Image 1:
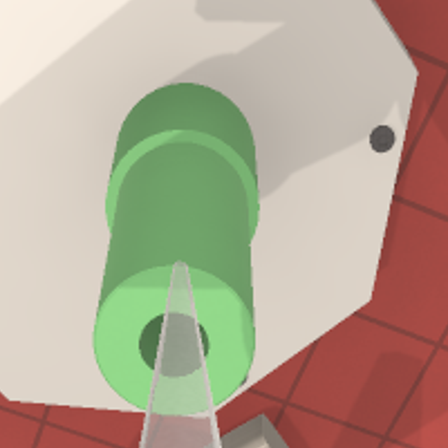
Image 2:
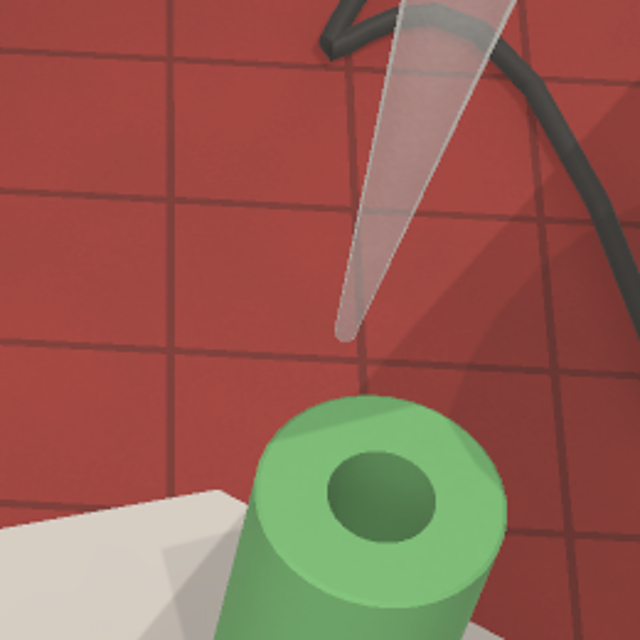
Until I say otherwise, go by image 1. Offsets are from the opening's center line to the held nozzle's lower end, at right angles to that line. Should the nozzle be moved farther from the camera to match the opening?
Yes
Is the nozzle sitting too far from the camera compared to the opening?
No
